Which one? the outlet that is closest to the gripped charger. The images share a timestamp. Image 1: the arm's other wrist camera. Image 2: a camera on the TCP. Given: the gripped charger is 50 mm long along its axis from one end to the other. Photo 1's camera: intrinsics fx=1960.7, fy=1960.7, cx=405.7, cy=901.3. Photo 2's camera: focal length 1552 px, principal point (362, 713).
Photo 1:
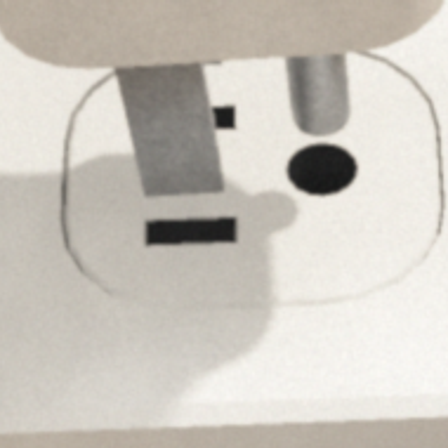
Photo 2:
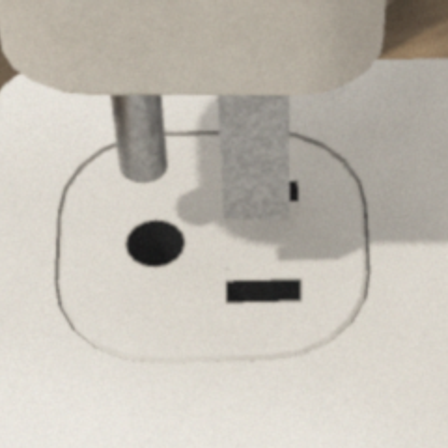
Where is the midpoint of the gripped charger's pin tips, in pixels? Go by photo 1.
(248, 121)
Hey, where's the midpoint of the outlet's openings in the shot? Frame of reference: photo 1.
(252, 171)
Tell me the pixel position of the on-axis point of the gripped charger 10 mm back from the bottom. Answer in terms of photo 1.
(233, 27)
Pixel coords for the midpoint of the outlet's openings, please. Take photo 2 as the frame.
(212, 241)
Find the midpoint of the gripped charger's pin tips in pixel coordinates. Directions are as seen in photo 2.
(203, 169)
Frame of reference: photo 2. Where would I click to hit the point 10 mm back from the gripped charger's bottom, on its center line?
(198, 85)
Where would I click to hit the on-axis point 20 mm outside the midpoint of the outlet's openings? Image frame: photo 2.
(195, 93)
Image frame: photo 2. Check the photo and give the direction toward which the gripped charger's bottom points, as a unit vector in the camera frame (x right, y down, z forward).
[-0.04, 0.48, 0.88]
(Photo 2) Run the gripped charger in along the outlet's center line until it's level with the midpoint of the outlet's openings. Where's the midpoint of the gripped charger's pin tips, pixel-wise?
(209, 222)
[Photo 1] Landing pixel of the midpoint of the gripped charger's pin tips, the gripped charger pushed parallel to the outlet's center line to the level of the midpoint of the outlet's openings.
(255, 193)
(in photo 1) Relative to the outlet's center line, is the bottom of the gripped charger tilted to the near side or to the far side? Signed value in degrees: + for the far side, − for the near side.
5
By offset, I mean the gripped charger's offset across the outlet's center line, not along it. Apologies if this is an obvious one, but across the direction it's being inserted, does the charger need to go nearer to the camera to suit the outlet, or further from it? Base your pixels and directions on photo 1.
further
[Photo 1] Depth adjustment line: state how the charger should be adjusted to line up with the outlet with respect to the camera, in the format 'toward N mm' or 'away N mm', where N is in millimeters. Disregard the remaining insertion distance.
away 2.5 mm
